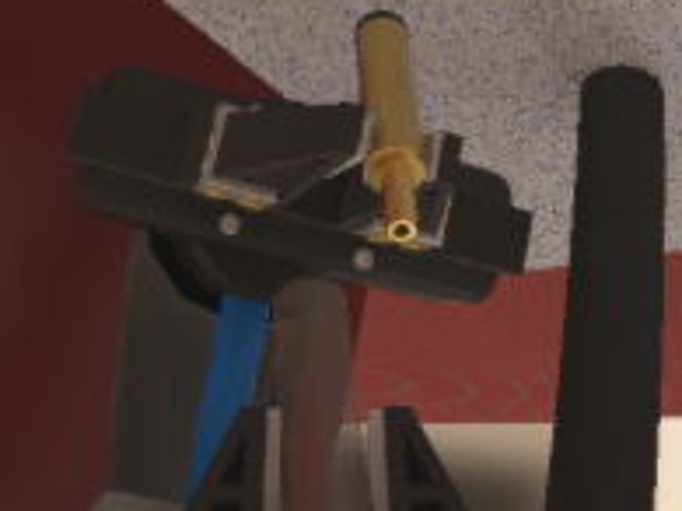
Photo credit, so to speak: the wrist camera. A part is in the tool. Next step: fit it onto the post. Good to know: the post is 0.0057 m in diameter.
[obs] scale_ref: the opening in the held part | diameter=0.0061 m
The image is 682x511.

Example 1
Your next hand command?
Tilt the part's rear end 3.9 degrees to the left, pivoting on its leading end. Move the part 14.5 mm to the right and 4.3 mm nearer to the camera. Then guide it straight on.
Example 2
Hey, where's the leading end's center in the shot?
(310, 299)
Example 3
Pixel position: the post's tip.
(401, 231)
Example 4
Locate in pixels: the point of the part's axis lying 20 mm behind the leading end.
(318, 410)
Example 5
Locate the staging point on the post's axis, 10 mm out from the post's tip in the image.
(406, 277)
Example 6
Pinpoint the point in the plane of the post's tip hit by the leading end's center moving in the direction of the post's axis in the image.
(310, 254)
